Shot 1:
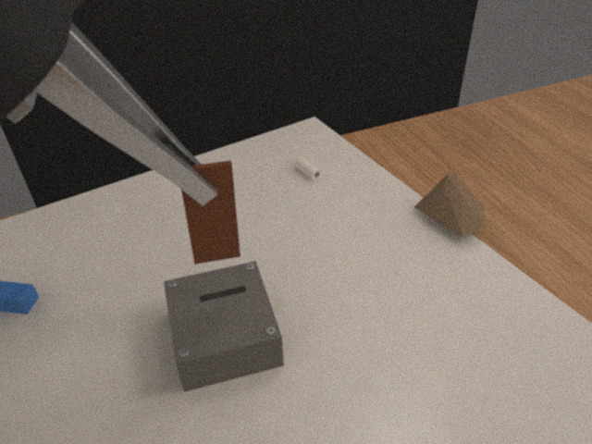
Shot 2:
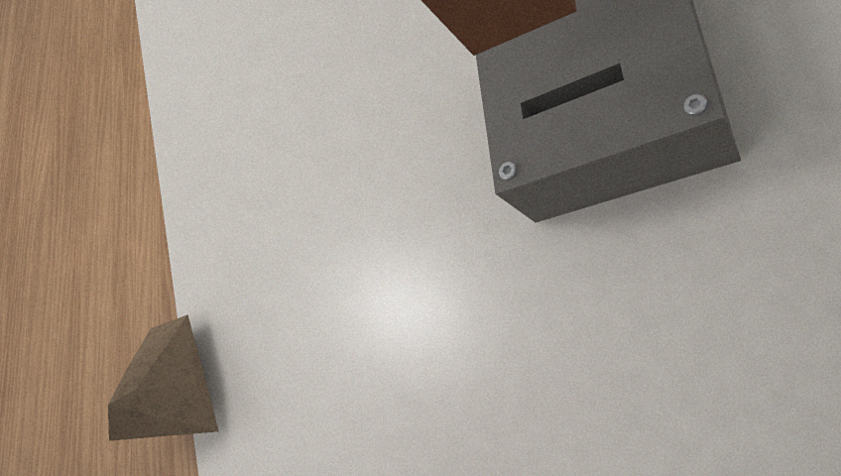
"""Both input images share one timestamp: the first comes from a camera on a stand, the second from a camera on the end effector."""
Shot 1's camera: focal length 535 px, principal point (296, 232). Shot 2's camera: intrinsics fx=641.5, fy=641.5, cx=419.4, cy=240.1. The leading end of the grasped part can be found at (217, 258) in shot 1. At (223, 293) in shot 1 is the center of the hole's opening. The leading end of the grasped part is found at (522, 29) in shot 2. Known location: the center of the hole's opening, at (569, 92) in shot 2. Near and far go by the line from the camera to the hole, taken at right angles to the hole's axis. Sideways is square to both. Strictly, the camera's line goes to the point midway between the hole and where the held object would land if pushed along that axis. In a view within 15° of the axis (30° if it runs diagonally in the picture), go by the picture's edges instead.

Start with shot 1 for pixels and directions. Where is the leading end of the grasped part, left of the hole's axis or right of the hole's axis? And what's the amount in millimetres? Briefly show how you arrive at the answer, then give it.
Tip at (217, 258), hole at (223, 293)
Gap along the axis ≈ 32.9 mm
Pushed straight in, it lands at (223, 294)
Its miss has a component of 0.1 px right
Scale that way ≈ 1.53 px/mm
Offset = 0.1 / 1.53 = 0.1 mm
=> Right, 0.1 mm
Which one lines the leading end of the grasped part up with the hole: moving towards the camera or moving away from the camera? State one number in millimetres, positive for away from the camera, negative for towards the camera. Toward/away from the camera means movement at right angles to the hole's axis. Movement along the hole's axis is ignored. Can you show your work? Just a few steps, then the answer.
Shot 1: tip at (217, 258), hole at (223, 293)
Shot 2: tip at (522, 29), hole at (569, 92)
Let g be the gap along the axis, d the offset away from shot 1's camera, and s the offset to the right in shot 1
s ≈ 0.1 mm
In shot 1 it looks 21.7 mm out along the axis: 0.69 g + 0.73 d = 21.7
In shot 2 it looks 19.7 mm out along the axis: 0.57 g - 0.74 d + 0.35 s = 19.7
Solving: g = 32.8 mm, d = -1.3 mm
=> +1.3
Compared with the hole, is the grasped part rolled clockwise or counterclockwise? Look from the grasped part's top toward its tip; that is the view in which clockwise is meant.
Clockwise
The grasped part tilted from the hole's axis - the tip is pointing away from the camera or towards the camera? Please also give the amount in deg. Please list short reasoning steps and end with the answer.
Tip at (217, 258)
50 mm back along its center line: (208, 196)
If it were straight, that would be at (206, 194)
The difference has a component of 2.4 px towards the camera
At about 1.06 px/mm, that's 2.4 / 1.06 = 2.3 mm
Its top leans asin(2.3 / 50) = 3° that way, so its tip points away from the camera
=> Away, 3 degrees
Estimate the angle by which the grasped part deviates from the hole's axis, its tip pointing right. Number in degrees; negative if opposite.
-1
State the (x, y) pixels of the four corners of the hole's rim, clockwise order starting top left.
(199, 295), (244, 285), (246, 291), (200, 302)
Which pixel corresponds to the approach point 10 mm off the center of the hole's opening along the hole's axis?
(221, 283)
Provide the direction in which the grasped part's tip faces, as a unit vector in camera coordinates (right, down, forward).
[-0.01, 0.73, 0.68]
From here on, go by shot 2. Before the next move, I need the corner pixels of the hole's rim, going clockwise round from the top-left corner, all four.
(520, 103), (619, 62), (624, 80), (523, 119)
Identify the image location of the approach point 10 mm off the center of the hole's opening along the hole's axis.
(557, 76)
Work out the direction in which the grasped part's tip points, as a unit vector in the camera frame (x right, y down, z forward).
[0.56, 0.30, 0.77]
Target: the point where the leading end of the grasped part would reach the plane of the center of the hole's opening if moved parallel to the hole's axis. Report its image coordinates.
(569, 88)
